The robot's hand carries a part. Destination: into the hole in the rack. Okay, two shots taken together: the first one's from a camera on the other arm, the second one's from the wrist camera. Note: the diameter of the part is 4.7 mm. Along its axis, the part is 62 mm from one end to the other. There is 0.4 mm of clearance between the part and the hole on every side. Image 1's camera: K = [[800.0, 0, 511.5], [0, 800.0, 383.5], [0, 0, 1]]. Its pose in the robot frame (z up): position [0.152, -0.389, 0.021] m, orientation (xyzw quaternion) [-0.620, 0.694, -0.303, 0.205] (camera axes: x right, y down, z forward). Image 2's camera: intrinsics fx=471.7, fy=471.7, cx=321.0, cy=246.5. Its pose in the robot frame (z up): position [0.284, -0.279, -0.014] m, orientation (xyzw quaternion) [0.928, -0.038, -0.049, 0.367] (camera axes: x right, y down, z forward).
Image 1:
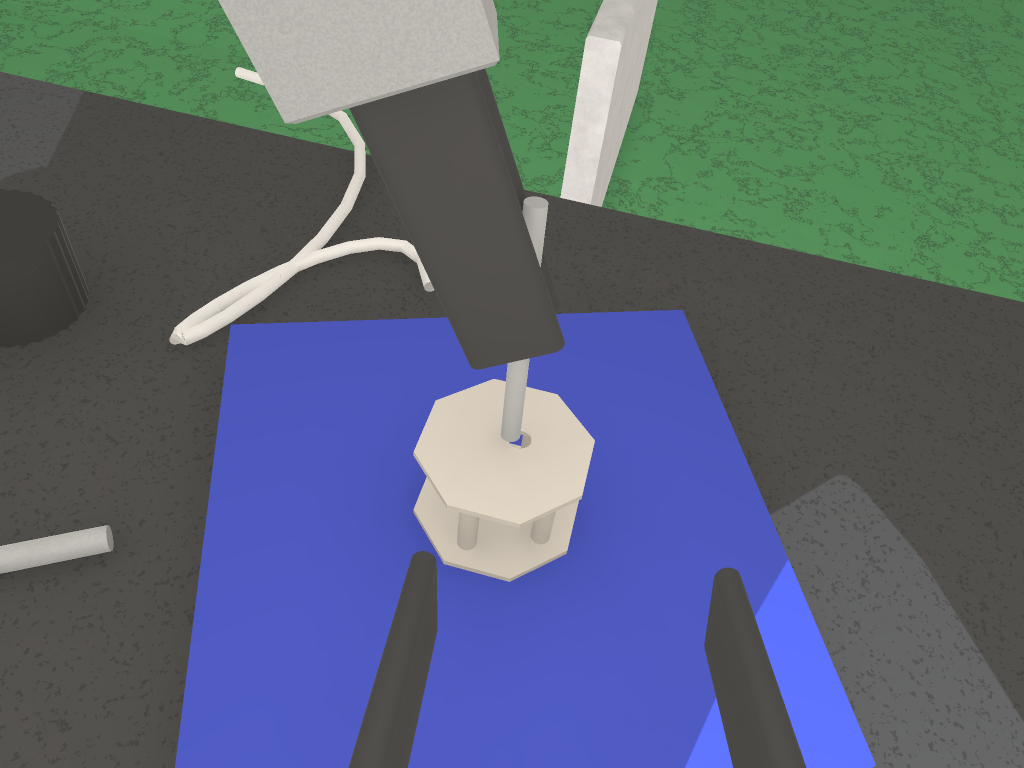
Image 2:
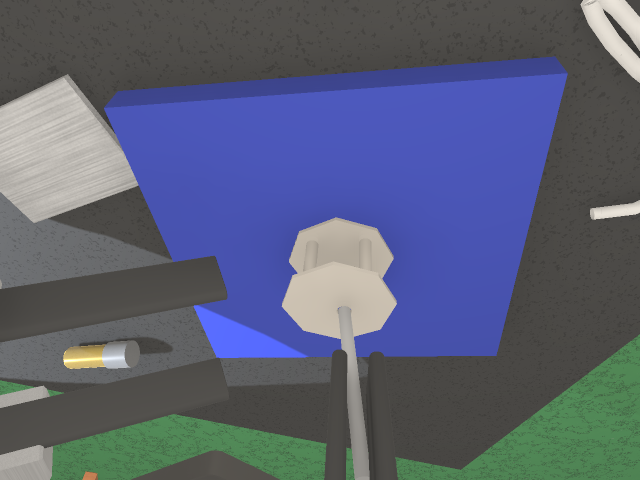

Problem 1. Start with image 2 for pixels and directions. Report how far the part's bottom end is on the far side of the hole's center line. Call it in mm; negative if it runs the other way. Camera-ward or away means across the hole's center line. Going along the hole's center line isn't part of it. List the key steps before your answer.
Image 2: leading end at (344, 310), hole at (344, 311)
Image 1: leading end at (510, 434), hole at (519, 438)
Let g be the gap along the axis, d the offset away from image 2's camera, and s the offset to the right in image 2
s ≈ 0.0 mm
In image 2 it looks -0.4 mm out along the axis: 0.78 g + 0.63 d = -0.4
In image 1 it looks -2.4 mm across the axis (right is positive): 0.98 d - 0.18 s = -2.4
Solving: g = 1.5 mm, d = -2.4 mm
So: -2.4
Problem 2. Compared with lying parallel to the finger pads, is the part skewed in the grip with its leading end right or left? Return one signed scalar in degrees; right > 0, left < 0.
-7
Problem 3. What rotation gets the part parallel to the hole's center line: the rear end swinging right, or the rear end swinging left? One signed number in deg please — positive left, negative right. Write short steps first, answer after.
Leading end at (344, 310)
50 mm back along its center line: (358, 438)
If it were straight, that would be at (339, 438)
The difference has a component of 19.0 px right
At about 3.3 px/mm, that's 19.0 / 3.3 = 5.8 mm
Its rear end leans asin(5.8 / 50) = 7° that way, so its leading end points left
So: 7
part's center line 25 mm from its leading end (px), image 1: (519, 354)
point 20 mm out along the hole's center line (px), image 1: (528, 383)
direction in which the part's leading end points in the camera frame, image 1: [-0.08, 0.76, 0.65]
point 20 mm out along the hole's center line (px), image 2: (342, 355)
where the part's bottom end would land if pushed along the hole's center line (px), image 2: (344, 307)
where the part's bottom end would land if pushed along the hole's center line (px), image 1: (509, 438)
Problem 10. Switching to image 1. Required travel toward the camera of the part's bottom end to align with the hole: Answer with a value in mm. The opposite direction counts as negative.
-0.4
